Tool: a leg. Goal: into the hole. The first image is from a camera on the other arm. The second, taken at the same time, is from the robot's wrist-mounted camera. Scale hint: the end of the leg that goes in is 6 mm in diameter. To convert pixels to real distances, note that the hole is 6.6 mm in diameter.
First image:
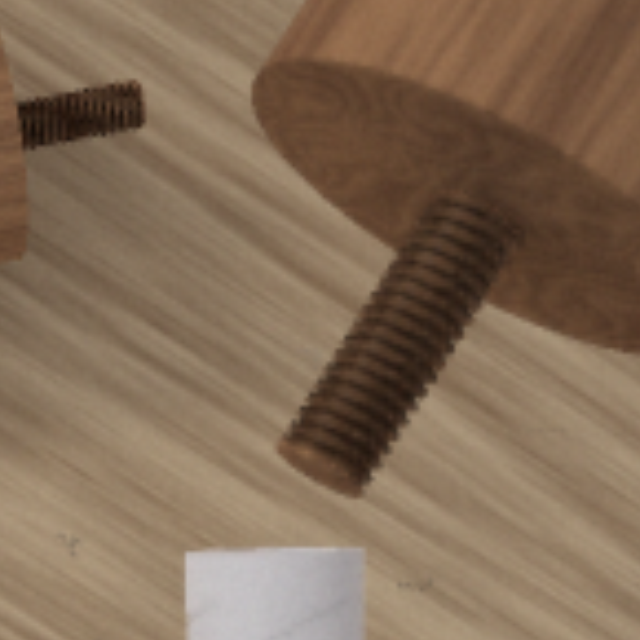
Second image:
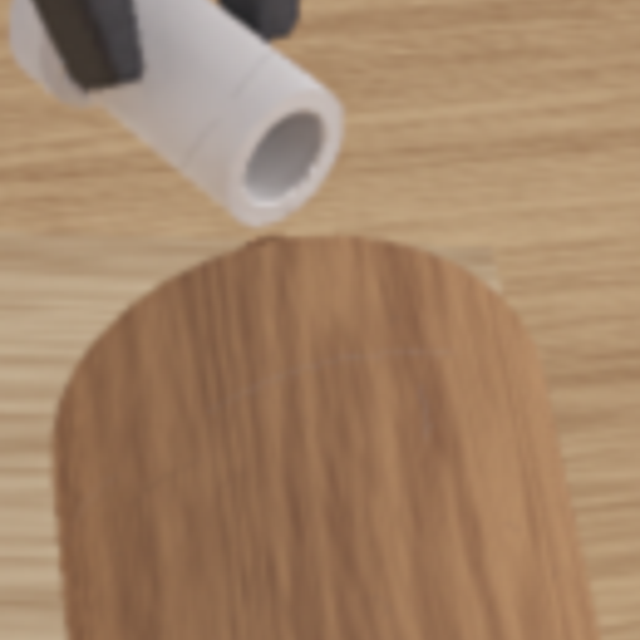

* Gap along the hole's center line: 4 mm
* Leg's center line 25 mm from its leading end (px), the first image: (554, 96)
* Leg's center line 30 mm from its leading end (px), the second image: (317, 590)
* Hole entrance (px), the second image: (285, 158)
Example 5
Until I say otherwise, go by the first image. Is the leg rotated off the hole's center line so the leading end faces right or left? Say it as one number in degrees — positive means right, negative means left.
-32
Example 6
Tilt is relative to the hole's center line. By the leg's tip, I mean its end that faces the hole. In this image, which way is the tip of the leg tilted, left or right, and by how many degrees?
Left, 32 degrees
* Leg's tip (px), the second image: (269, 269)
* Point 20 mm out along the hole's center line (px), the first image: (272, 181)
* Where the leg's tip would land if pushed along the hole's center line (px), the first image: (317, 546)
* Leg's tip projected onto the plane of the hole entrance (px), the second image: (230, 236)
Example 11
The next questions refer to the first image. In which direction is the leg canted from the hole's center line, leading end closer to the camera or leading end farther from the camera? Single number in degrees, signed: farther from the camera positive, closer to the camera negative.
-10
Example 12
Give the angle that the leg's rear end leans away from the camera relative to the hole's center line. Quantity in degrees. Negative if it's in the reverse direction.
10
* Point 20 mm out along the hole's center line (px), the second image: (489, 321)
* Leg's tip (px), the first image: (317, 473)
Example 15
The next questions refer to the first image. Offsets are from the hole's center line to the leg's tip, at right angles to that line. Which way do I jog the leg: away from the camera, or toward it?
toward
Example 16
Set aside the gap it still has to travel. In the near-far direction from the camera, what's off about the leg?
It's too far from the camera.
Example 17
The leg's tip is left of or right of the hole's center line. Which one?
Right
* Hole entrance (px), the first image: (274, 550)
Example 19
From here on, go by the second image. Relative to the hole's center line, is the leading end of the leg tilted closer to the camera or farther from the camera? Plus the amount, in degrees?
Farther, 25 deg
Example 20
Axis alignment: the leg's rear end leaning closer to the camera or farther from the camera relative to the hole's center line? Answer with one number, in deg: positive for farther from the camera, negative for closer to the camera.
-25
